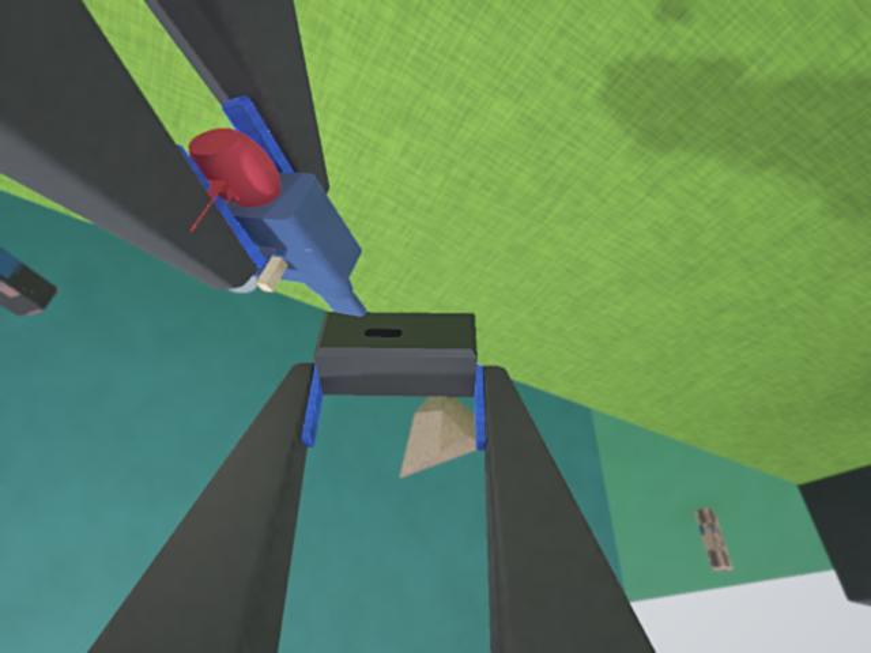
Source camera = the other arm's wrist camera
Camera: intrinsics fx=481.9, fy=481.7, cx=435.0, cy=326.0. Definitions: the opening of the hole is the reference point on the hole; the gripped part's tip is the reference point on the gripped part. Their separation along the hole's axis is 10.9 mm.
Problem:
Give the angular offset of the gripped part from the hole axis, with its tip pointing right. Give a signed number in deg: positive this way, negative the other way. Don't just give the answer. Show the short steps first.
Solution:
Tip at [349, 310]
30 mm back along its center line: [270, 211]
If it were straight, that would be at [327, 179]
The difference has a component of 59.6 px left
At about 6.16 px/mm, that's 59.6 / 6.16 = 9.7 mm
Its rear end leans asin(9.7 / 30) = 19° that way, so its tip points right
Final answer: 19

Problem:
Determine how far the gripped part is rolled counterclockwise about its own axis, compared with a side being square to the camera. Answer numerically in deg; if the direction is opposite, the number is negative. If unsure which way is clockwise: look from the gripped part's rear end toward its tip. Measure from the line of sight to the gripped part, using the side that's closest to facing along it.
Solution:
34

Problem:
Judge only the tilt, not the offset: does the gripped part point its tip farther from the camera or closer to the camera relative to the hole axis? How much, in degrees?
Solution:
10° farther

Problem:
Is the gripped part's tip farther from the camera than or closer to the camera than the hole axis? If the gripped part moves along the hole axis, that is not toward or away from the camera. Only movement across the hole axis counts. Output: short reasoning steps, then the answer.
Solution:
Tip at [349, 310], hole at [383, 332]
Gap along the axis ≈ 10.9 mm
Pushed straight in, it lands at [356, 345]
Its miss has a component of 8.3 px closer to the camera
Scale that way ≈ 3.07 px/mm
Offset = 8.3 / 3.07 = 2.7 mm
Final answer: closer

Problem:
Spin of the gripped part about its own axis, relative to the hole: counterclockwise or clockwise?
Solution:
clockwise

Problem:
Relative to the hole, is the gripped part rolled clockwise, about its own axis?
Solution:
yes
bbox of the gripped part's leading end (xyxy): [333, 304, 366, 316]
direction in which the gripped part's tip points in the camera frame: [0.29, 0.51, 0.81]
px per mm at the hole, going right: 4.3
